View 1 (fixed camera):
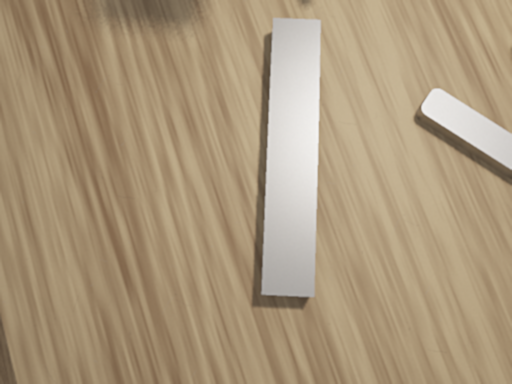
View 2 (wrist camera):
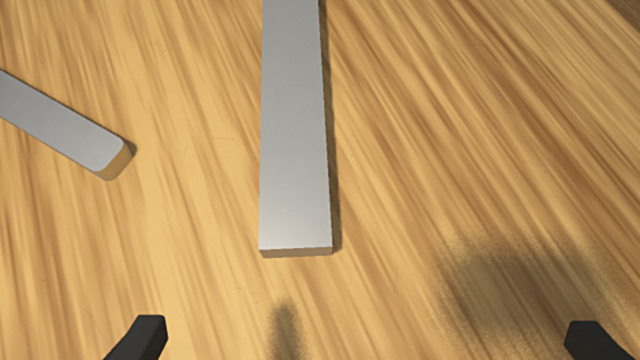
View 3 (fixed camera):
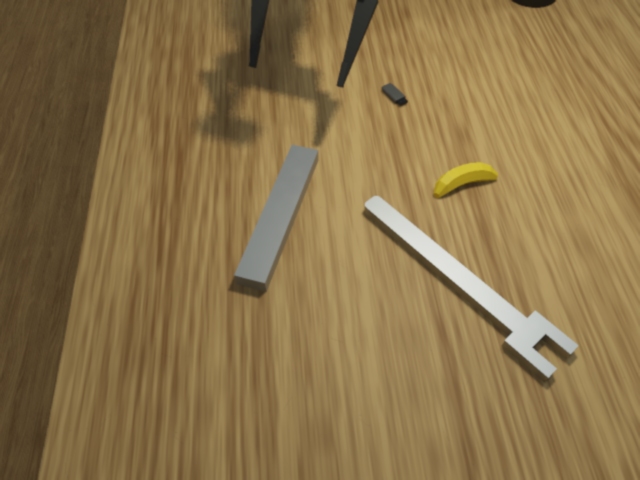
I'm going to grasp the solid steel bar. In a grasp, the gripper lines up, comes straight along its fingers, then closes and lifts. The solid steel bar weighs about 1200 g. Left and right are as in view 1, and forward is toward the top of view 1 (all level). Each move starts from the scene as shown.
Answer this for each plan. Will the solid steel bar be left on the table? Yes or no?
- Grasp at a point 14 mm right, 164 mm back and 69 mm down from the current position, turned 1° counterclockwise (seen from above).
Yes
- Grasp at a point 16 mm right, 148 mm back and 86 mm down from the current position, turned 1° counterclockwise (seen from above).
No
